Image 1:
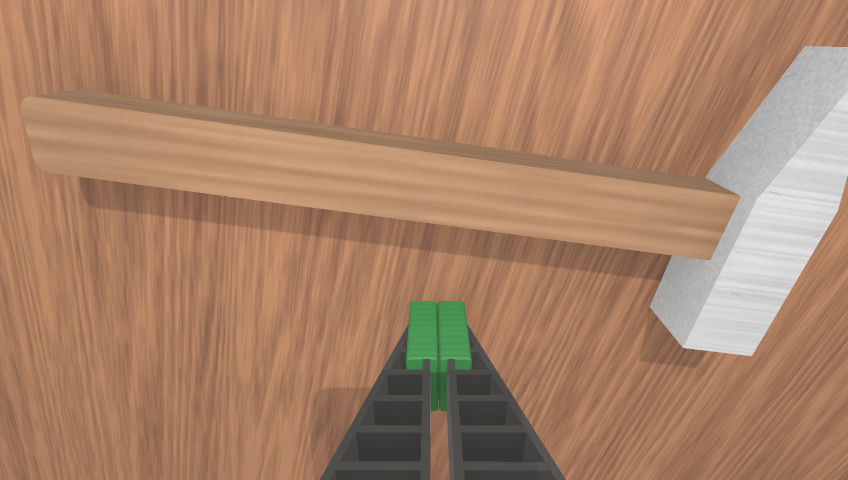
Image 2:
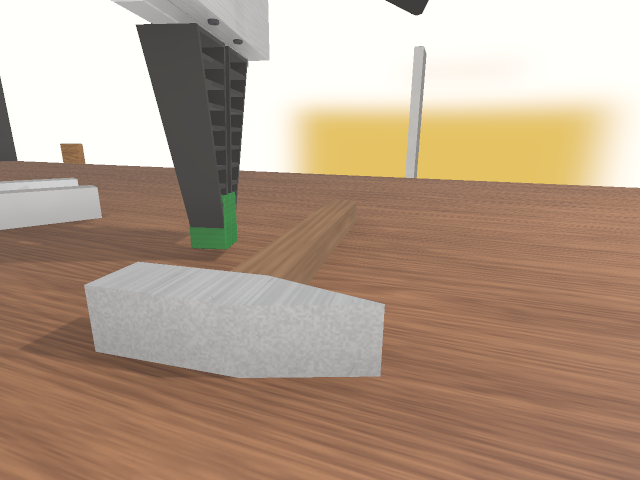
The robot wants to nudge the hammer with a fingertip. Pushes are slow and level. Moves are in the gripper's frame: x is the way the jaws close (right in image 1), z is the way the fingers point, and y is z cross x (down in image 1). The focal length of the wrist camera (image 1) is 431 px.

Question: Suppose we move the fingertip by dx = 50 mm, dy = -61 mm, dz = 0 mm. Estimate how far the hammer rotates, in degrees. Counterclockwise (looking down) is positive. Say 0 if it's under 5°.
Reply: -40

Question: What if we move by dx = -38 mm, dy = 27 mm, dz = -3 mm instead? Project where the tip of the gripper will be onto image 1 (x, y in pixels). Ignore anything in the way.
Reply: (334, 389)

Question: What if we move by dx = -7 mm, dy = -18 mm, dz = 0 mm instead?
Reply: (416, 280)
